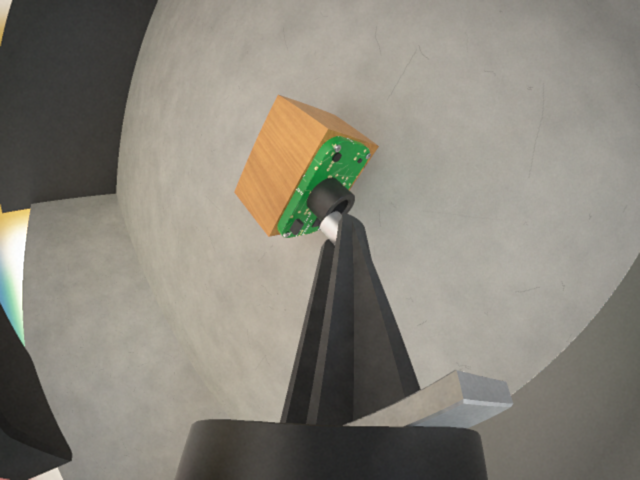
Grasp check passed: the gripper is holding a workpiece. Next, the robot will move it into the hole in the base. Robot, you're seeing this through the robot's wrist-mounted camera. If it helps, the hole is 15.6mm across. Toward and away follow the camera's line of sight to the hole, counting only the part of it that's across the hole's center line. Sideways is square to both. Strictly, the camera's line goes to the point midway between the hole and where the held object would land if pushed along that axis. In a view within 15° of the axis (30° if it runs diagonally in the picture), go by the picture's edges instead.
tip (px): (330, 221)
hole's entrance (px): (340, 210)
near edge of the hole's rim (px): (336, 206)
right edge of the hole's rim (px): (349, 201)
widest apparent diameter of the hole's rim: 26 px
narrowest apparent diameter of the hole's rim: 10 px
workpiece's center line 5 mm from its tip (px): (335, 226)
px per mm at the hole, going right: 1.6

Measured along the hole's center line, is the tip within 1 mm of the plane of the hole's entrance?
yes
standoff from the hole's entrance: 0.4 mm
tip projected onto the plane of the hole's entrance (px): (329, 220)
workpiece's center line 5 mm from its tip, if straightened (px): (335, 226)
